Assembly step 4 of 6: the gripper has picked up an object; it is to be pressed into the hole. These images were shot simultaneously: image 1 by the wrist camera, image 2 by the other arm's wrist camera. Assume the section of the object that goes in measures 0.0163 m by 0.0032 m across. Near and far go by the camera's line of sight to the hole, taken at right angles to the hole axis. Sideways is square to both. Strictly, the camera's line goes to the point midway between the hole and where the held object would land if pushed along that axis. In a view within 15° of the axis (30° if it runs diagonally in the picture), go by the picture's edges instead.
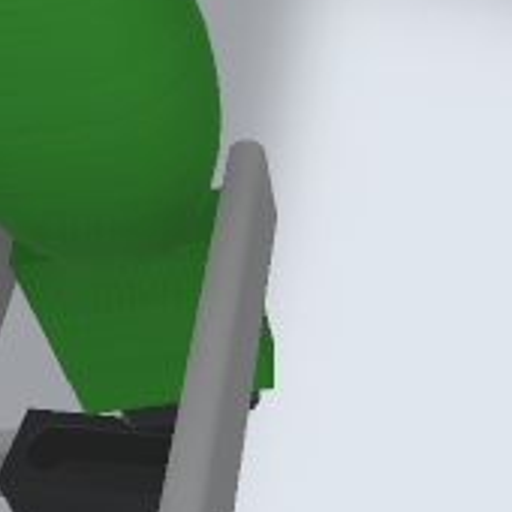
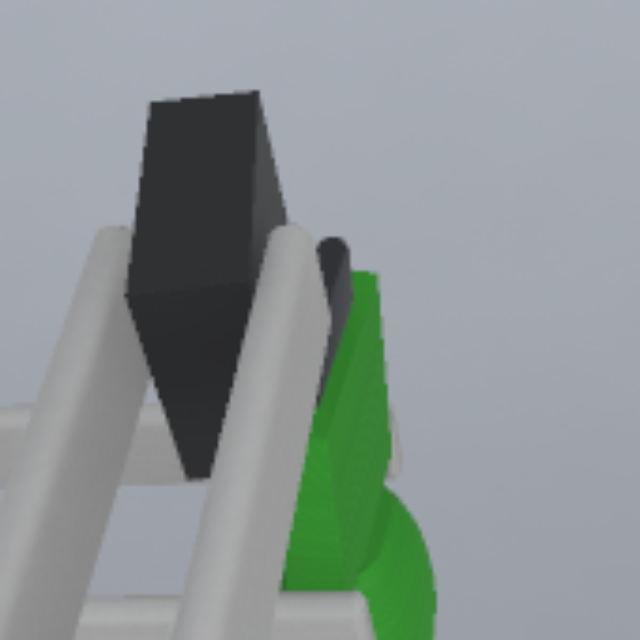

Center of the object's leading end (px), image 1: (194, 408)
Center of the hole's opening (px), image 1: (103, 452)
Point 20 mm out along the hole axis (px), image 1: (65, 359)
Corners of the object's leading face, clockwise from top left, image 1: (130, 406), (257, 388), (257, 411), (128, 429)
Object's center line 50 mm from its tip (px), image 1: (99, 159)
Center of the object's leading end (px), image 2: (315, 294)
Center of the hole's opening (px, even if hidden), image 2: (247, 370)
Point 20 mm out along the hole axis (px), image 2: (281, 497)
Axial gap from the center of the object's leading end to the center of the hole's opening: 1.2 mm
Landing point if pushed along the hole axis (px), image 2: (313, 286)
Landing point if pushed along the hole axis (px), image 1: (195, 414)
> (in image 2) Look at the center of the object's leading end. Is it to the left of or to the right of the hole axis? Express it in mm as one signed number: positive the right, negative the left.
7.6
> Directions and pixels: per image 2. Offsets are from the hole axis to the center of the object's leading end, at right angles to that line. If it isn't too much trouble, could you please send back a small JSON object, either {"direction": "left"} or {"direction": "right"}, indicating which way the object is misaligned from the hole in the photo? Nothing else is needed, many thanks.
{"direction": "right"}
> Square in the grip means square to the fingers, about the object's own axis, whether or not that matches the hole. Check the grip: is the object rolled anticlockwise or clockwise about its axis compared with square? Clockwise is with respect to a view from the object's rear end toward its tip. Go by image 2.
Anticlockwise
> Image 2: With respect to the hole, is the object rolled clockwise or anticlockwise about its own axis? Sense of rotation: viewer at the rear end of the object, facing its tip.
Anticlockwise
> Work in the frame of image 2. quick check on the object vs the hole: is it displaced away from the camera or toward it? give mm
away from the camera, 8.0 mm
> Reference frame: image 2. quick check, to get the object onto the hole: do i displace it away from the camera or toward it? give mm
toward the camera, 8.0 mm
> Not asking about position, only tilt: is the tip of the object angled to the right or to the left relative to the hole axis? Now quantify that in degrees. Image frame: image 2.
Right, 3°
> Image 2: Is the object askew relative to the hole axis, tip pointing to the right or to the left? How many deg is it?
Right, 3°
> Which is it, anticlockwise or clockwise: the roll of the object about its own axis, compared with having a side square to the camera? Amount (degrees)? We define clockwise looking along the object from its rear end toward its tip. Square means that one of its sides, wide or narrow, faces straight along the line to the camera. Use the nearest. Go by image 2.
Anticlockwise, 20°
